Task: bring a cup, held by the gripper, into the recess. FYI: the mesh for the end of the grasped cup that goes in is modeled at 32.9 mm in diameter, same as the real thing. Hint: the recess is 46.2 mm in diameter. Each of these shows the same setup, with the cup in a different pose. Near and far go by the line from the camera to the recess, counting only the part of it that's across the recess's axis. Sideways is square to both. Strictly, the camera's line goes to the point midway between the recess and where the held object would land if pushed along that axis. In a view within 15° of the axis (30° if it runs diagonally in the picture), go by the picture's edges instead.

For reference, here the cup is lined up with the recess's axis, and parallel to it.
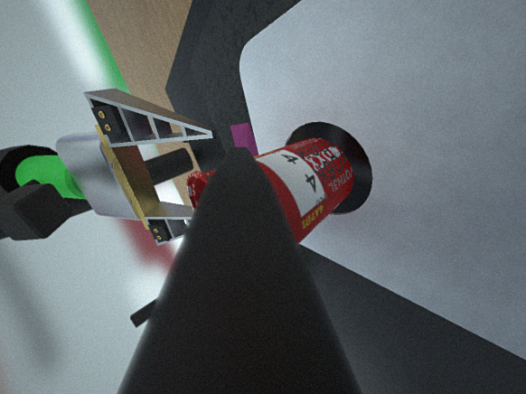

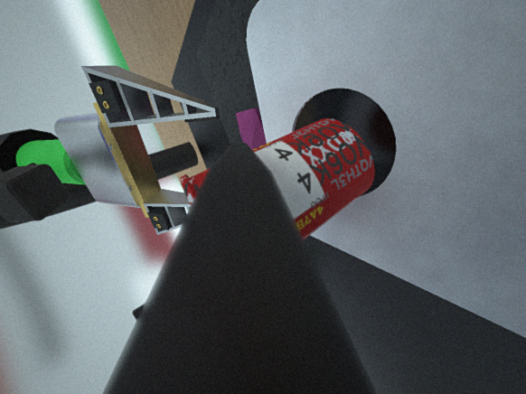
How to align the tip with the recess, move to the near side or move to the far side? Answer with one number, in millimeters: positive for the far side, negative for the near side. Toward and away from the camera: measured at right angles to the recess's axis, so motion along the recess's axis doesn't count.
3
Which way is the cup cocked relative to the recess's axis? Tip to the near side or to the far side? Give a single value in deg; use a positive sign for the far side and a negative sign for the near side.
-17.1
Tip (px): (335, 158)
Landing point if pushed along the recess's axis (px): (343, 154)
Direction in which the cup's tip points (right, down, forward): [0.86, -0.50, 0.11]
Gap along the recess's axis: 5 mm

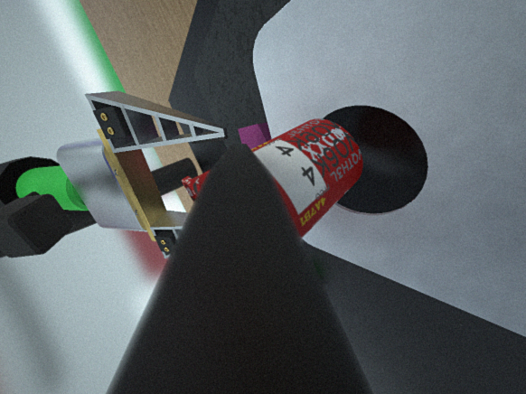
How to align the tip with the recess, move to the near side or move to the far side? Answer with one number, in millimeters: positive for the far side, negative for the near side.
-5
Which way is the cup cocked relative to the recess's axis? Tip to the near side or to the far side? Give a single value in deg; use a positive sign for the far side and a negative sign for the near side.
-10.8
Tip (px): (324, 155)
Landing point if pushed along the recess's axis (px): (329, 152)
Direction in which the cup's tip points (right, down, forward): [0.80, -0.55, 0.26]
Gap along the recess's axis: 3 mm

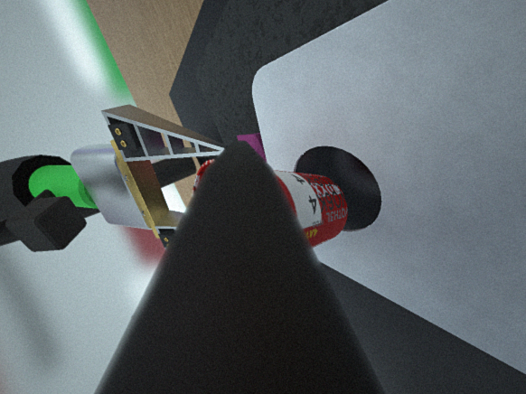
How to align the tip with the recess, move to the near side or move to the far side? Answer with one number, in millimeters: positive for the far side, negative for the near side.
-5
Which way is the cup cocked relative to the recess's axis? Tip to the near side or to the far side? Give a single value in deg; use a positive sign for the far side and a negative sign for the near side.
14.5
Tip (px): (314, 207)
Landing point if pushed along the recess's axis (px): (326, 199)
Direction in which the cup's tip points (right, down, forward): [0.85, -0.07, 0.52]
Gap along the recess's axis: 9 mm

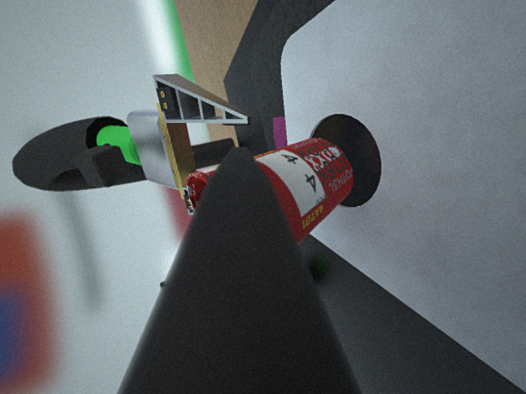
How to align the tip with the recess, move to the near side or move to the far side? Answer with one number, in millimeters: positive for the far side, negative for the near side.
2
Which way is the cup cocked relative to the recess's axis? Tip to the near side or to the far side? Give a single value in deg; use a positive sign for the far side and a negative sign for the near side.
11.7
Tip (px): (317, 172)
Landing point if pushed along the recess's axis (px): (339, 166)
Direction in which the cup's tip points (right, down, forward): [0.80, -0.43, 0.41]
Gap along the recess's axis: 13 mm
